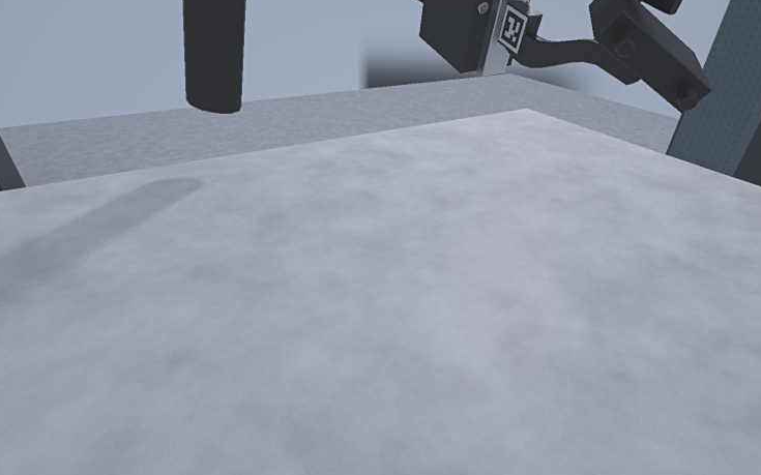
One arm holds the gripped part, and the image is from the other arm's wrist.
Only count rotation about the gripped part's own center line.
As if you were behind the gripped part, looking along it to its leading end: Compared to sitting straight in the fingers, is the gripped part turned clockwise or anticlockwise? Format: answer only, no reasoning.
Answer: Anticlockwise
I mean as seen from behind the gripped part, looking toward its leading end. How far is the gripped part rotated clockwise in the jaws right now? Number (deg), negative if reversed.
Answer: -25
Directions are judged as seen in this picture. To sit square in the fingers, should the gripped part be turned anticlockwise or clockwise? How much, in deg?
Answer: 25° anticlockwise
